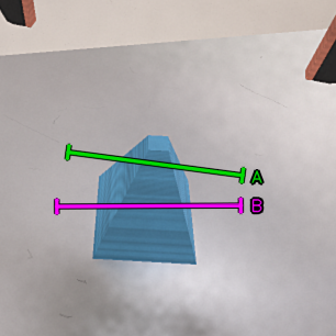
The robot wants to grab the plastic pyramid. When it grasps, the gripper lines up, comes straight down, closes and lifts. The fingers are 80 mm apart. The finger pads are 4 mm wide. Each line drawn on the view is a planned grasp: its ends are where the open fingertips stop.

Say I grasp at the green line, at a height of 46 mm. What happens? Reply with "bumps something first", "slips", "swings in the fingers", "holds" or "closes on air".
holds
